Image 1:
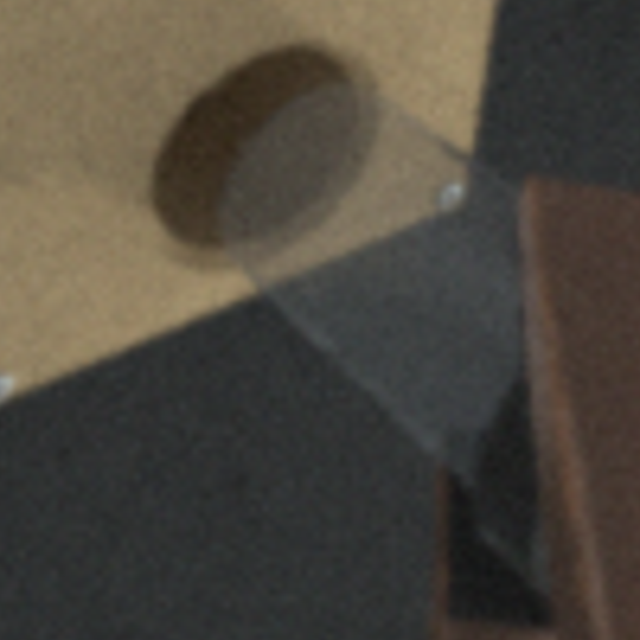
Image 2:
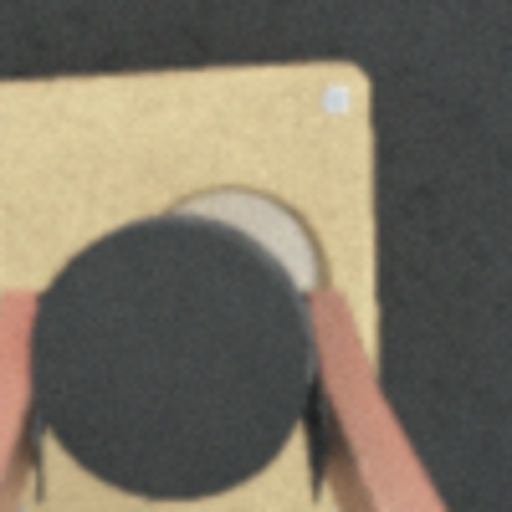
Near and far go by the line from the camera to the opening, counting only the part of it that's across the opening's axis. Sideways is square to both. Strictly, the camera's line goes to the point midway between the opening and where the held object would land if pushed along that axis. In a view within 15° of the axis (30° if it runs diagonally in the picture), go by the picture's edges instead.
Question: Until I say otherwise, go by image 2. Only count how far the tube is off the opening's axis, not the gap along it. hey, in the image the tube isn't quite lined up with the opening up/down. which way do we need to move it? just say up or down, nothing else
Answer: down
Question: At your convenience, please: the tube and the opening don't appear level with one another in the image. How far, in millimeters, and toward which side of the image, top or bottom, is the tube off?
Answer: Toward the top, 2.7 mm
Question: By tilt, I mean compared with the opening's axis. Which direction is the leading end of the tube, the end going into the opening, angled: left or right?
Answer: right
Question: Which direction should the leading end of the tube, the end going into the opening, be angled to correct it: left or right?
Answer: left
